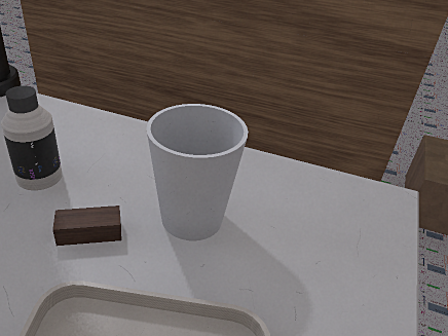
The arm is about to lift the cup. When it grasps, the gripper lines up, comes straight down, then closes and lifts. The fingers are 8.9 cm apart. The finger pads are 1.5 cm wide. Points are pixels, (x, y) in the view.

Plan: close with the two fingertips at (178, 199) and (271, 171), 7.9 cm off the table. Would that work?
No
